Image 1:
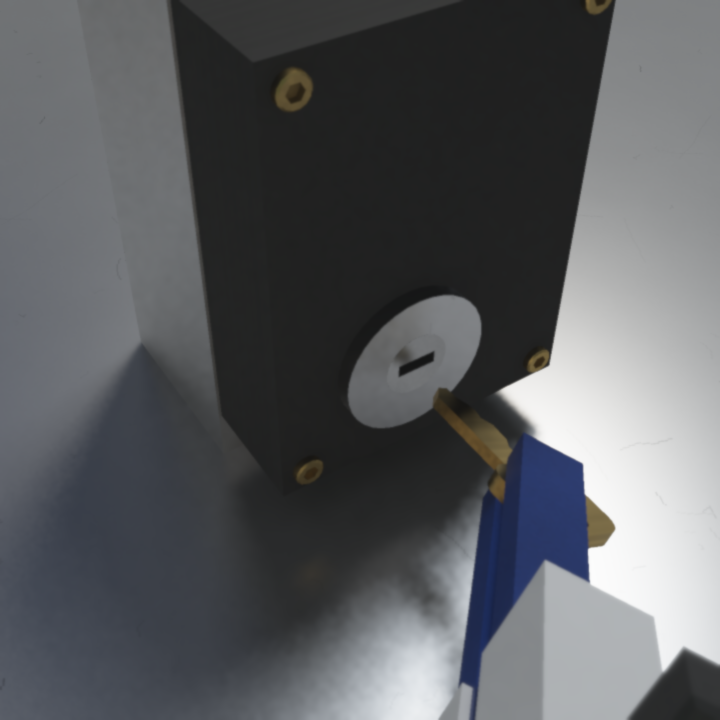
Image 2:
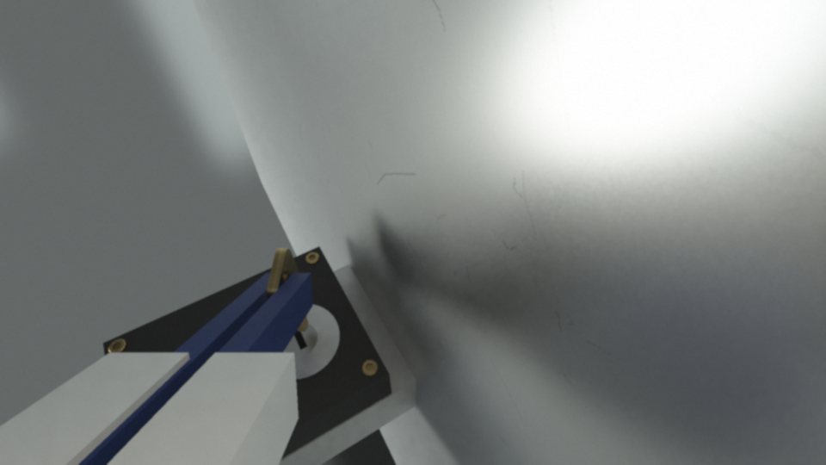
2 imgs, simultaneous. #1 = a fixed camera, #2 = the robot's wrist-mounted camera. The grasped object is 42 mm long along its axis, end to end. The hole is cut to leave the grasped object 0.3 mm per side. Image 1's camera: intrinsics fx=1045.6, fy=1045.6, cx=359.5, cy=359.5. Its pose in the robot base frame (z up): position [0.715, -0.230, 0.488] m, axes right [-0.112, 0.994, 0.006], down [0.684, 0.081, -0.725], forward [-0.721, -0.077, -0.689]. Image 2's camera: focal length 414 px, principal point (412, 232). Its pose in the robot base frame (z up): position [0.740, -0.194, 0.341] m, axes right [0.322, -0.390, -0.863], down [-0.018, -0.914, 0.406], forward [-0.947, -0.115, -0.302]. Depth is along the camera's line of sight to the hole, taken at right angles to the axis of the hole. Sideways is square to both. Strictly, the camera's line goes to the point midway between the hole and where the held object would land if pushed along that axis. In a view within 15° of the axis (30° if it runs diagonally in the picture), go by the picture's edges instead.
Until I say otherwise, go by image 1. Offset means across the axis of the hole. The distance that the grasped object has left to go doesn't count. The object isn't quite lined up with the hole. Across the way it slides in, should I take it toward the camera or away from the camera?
toward
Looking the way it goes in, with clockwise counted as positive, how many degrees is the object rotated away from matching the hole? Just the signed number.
+30
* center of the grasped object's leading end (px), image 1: (439, 392)
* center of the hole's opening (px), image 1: (416, 363)
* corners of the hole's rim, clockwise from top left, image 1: (398, 366), (434, 350), (433, 361), (398, 377)
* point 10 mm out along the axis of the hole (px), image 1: (447, 394)
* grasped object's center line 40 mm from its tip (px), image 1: (579, 532)
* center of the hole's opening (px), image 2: (300, 339)
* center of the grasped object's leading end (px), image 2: (305, 325)
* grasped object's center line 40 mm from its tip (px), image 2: (278, 272)
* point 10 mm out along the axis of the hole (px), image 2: (294, 329)
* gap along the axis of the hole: 5.6 mm
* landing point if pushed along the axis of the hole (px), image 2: (308, 331)
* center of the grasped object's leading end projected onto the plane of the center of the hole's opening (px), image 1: (422, 375)
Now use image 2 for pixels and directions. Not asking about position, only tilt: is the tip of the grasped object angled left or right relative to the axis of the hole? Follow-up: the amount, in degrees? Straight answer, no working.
0 degrees
